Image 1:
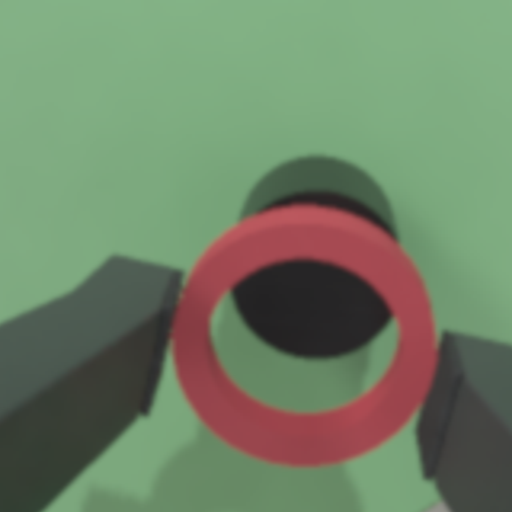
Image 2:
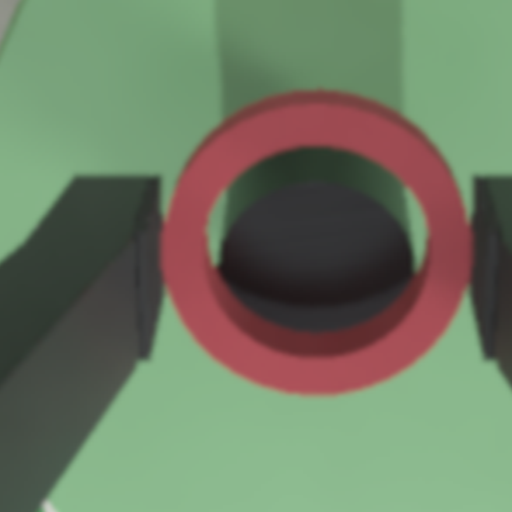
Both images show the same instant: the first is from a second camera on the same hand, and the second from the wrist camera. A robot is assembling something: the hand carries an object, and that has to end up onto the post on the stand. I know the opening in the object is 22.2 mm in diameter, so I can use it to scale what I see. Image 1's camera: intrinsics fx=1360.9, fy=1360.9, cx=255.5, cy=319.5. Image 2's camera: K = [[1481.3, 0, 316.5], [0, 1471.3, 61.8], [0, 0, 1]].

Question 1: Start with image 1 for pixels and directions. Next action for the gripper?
Tilt the object's rear end 4 deg to the near side, pivoting on its leading end. Shift the object 1.3 mm right and 5.7 mm to the near side. Then push it straight on.

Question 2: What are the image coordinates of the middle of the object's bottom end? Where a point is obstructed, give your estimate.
[304, 328]

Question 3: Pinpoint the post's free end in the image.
[316, 276]

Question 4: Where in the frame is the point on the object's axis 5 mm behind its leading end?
[303, 345]

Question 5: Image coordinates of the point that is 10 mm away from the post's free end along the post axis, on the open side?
[316, 301]

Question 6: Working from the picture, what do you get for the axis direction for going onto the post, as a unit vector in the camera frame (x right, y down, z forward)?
[0.04, -0.31, 0.95]

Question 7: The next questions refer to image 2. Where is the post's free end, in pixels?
[316, 275]

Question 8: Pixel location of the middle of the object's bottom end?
[316, 232]

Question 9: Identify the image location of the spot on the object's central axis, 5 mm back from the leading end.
[316, 248]

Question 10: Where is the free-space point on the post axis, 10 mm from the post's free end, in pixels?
[316, 319]

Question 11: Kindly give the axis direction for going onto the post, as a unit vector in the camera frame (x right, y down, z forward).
[0.00, -0.30, 0.96]

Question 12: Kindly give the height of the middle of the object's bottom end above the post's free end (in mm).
2.2

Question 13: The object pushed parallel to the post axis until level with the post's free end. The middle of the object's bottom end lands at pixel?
[316, 223]

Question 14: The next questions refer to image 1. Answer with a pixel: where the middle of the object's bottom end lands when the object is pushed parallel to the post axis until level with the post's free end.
[304, 322]
